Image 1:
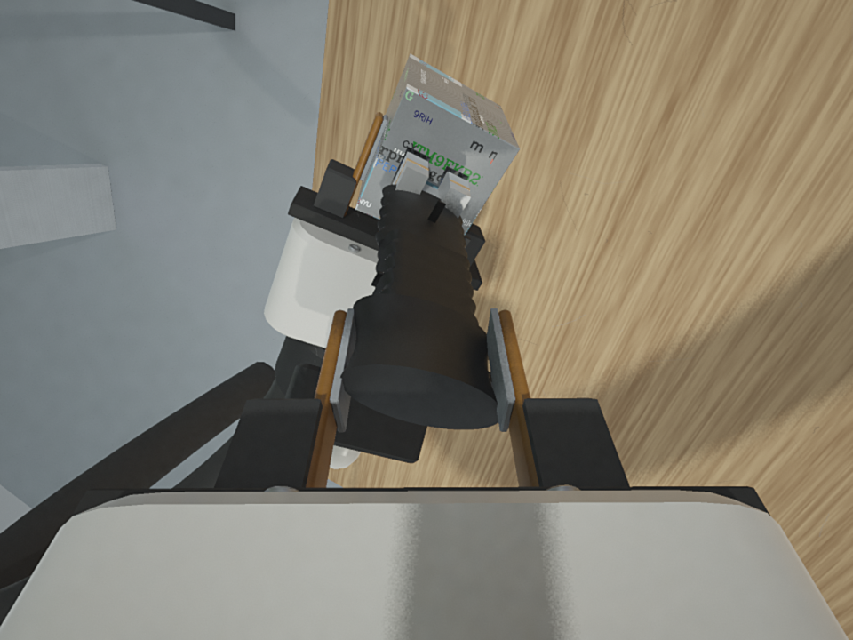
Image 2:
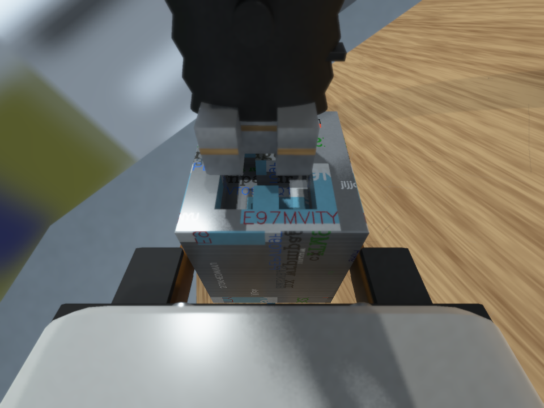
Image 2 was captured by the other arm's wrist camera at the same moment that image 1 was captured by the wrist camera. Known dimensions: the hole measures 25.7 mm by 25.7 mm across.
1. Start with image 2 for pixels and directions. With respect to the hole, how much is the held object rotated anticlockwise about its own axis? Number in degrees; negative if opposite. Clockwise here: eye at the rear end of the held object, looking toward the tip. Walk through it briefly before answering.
Across its tip, its midline runs from (216, 143) to (304, 143)
Matched to the hole, that would run from (216, 143) to (304, 143)
So it's rolled about 0°
Final answer: 0
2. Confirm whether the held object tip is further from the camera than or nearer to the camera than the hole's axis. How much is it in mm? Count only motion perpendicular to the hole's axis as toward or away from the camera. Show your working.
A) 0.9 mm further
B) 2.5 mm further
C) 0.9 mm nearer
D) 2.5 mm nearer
Image 2: tip at (260, 143), hole at (266, 172)
Image 1: tip at (423, 193), hole at (423, 190)
Let g be the gap along the axis, d the offset away from image 2's camera, and s the offset to the right in image 2
s ≈ -1.3 mm
In image 2 it looks 7.5 mm out along the axis: 0.7 g + 0.71 d + 0.01 s = 7.5
In image 1 it looks 1.1 mm out along the axis: 0.44 g - 0.82 d + 0.37 s = 1.1
Solving: g = 8.2 mm, d = 2.5 mm
Final answer: B
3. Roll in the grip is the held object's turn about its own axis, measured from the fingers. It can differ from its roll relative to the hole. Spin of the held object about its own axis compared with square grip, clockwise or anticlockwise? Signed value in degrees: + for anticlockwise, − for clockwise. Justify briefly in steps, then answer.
Across its tip, its midline runs from (216, 143) to (304, 143)
Square in the fingers, that would run from (218, 156) to (298, 131)
So it's rolled about 26° clockwise
Final answer: -26
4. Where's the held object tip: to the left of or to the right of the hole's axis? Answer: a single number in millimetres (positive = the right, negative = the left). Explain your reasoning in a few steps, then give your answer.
Tip at (260, 143), hole at (266, 172)
Gap along the axis ≈ 8.3 mm
Pushed straight in, it lands at (261, 166)
Its miss has a component of 4.7 px to the left
Scale that way ≈ 3.54 px/mm
Offset = 4.7 / 3.54 = 1.3 mm
Final answer: -1.3
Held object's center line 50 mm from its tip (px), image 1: (424, 275)
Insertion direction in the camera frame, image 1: [-0.01, -0.68, 0.73]
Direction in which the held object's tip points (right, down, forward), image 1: [-0.01, -0.68, 0.73]
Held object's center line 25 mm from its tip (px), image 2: (256, 36)
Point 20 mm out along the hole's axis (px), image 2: (264, 108)
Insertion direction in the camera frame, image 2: [0.00, 0.61, 0.79]
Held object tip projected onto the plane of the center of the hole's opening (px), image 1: (423, 184)
